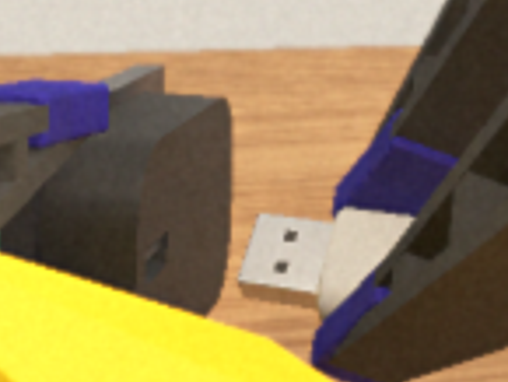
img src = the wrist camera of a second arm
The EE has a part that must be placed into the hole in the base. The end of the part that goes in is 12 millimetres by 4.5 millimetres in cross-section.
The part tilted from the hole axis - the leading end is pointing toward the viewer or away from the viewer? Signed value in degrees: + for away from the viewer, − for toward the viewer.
8
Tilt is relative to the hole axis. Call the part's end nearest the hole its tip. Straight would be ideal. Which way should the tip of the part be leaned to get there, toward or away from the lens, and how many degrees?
Toward the lens, 8°
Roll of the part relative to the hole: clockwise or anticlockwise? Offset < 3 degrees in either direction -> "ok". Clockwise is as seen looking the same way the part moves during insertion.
anticlockwise
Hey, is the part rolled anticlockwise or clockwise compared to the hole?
anticlockwise
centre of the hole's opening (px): [156, 257]
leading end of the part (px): [250, 254]
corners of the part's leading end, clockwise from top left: [258, 212], [263, 230], [241, 298], [235, 280]
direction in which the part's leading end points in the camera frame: [-0.89, -0.06, 0.46]
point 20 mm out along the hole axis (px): [297, 272]
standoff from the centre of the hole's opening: 12 mm
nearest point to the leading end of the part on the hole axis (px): [243, 266]
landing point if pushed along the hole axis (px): [165, 246]
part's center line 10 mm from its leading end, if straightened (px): [320, 262]
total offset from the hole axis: 5 mm
